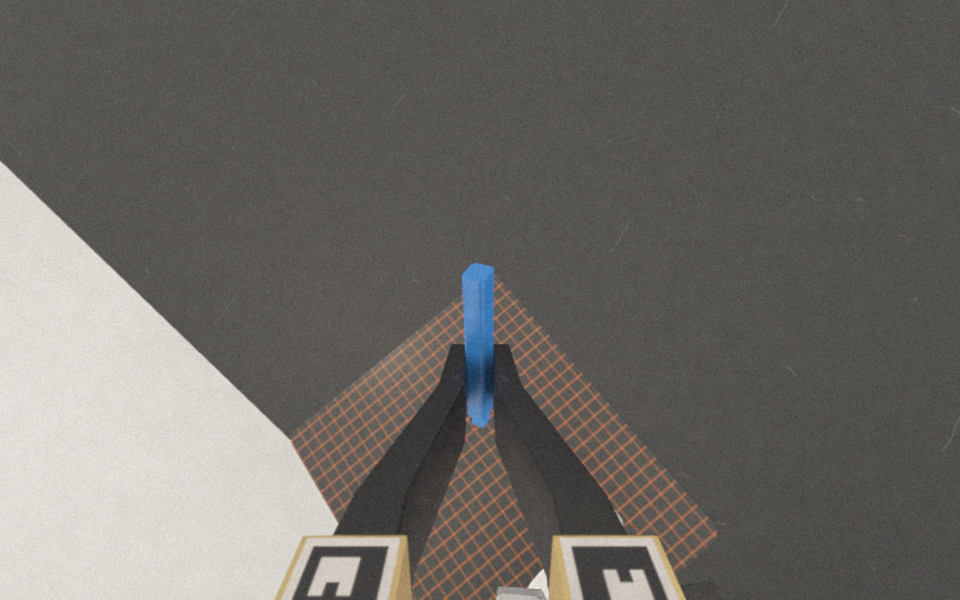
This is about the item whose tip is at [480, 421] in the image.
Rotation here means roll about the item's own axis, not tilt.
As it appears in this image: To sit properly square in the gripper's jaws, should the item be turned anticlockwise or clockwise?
Anticlockwise

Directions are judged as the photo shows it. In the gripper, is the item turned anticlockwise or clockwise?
Clockwise

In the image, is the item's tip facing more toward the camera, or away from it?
Away
